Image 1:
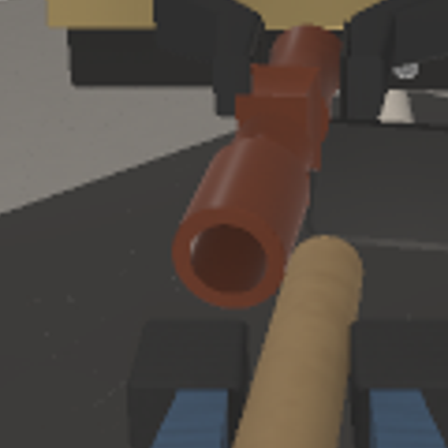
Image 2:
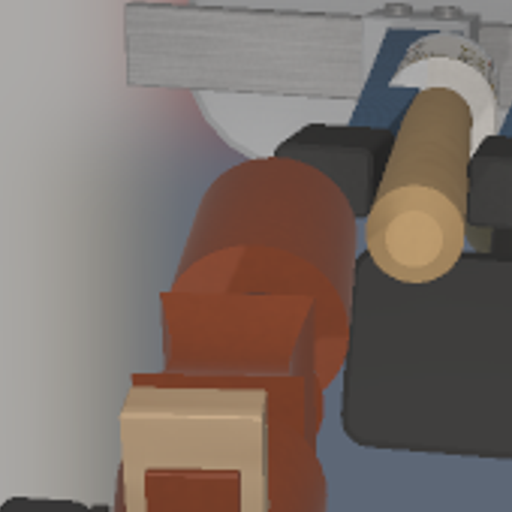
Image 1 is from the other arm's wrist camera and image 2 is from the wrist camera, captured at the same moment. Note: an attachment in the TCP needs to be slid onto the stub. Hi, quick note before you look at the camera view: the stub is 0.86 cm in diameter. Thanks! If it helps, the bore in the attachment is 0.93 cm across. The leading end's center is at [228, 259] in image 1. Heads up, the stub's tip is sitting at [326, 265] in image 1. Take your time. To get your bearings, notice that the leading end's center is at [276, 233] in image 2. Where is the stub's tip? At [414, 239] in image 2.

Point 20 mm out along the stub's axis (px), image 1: [338, 211]
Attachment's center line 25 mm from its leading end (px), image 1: [265, 169]
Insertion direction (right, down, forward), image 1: [-0.10, 0.27, -0.96]
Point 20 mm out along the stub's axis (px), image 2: [401, 299]
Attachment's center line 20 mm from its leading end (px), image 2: [255, 333]
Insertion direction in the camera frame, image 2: [0.02, -0.33, 0.94]
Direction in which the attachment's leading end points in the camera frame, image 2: [-0.02, -0.48, 0.88]
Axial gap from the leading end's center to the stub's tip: 1 mm
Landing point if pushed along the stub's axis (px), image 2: [278, 230]
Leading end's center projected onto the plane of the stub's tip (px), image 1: [226, 263]

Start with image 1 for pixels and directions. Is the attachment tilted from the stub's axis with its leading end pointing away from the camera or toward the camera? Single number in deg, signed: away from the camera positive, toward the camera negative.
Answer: 9

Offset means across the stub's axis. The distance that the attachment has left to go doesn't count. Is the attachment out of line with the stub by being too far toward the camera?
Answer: No
